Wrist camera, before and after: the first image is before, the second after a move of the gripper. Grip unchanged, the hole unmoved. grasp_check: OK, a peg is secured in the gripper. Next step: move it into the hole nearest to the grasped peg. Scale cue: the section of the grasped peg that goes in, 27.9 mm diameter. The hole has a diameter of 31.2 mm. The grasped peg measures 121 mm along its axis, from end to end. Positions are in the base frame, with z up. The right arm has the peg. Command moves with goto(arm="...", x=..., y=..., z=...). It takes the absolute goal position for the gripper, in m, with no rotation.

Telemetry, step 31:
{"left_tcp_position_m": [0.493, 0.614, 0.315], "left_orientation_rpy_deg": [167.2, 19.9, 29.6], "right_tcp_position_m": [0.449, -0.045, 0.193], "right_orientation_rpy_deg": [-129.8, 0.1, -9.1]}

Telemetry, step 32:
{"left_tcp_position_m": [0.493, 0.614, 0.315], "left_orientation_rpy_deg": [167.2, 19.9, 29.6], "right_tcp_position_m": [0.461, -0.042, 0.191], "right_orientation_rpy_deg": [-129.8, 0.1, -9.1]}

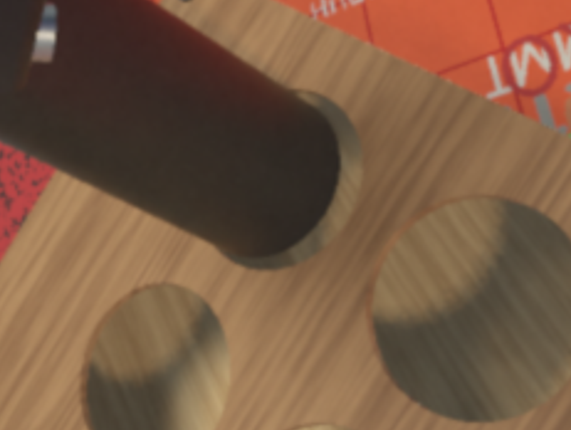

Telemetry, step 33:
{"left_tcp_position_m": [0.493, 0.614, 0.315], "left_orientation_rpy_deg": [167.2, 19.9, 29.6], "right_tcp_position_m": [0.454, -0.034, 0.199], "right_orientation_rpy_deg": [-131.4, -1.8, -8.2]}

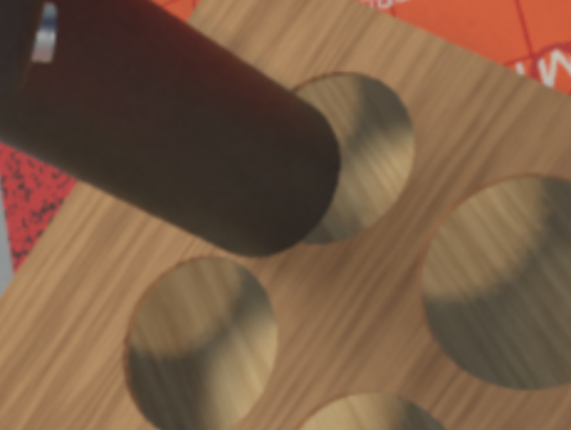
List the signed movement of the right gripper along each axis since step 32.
[-0.007, 0.008, 0.008]
